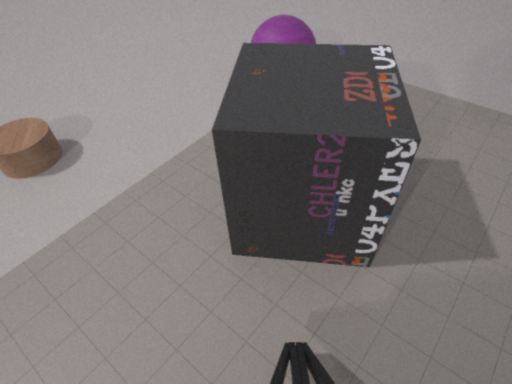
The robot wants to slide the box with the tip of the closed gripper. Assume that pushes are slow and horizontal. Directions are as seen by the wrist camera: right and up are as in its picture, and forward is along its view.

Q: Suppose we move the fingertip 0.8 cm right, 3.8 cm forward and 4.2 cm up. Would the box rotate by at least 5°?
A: No.

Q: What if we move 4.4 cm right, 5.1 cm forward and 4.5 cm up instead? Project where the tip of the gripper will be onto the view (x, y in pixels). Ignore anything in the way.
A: (366, 219)

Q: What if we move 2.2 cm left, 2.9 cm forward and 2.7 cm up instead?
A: (240, 260)

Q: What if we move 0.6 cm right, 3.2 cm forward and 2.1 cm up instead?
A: (300, 272)
